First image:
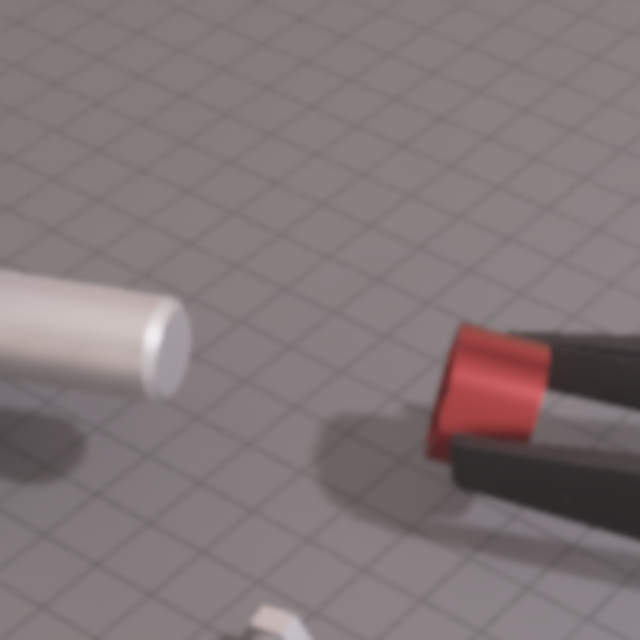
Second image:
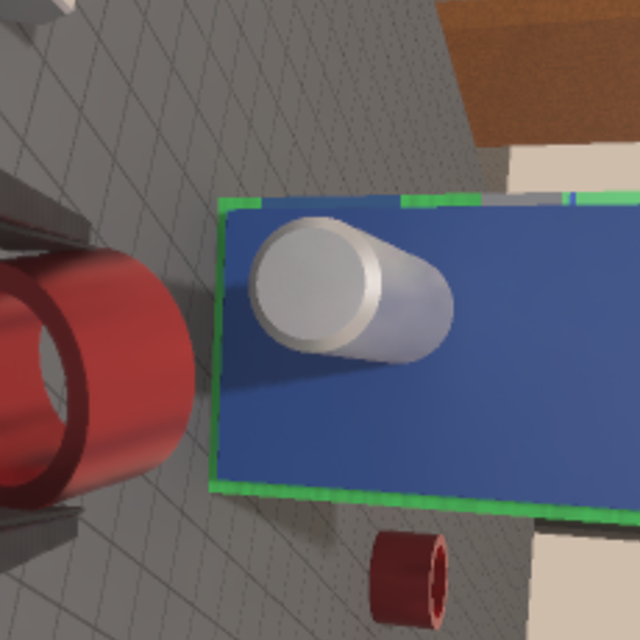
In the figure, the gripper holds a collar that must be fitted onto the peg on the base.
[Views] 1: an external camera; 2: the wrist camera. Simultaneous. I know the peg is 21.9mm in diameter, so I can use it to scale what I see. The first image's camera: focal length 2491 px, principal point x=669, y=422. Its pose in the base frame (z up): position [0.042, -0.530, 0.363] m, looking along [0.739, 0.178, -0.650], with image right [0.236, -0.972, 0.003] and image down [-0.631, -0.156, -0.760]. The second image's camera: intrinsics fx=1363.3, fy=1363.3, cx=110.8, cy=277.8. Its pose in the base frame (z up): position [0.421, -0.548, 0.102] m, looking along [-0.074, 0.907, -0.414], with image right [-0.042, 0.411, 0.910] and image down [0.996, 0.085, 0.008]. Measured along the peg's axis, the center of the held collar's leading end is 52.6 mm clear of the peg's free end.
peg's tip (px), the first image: x=173, y=352
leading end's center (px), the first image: x=442, y=390
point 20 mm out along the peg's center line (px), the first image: x=265, y=367
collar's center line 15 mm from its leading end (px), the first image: x=511, y=408
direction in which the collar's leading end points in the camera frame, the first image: [-0.95, -0.25, -0.17]
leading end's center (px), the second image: x=104, y=363
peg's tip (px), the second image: x=310, y=283
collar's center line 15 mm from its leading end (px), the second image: x=19, y=382
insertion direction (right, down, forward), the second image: [0.41, 0.08, 0.91]
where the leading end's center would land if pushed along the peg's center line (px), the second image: x=239, y=372
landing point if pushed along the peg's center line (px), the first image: x=206, y=351
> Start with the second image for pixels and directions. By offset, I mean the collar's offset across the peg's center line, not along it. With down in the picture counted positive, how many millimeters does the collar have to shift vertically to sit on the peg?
-16.0 mm
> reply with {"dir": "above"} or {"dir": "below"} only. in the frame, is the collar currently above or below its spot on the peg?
{"dir": "below"}
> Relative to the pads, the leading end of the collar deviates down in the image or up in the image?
up
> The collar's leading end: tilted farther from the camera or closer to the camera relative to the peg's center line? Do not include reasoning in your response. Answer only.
closer
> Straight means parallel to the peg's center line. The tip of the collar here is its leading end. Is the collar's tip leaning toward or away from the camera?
It's leaning toward the camera.
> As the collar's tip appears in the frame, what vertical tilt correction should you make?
Tip tilted down
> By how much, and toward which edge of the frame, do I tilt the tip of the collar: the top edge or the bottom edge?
13° toward the bottom edge
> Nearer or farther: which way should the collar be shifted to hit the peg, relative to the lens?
Nearer
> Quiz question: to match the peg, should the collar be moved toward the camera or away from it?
Toward it
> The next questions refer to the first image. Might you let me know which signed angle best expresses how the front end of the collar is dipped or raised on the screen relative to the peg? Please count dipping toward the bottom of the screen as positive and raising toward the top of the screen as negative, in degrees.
-6°
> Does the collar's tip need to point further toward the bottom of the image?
Yes
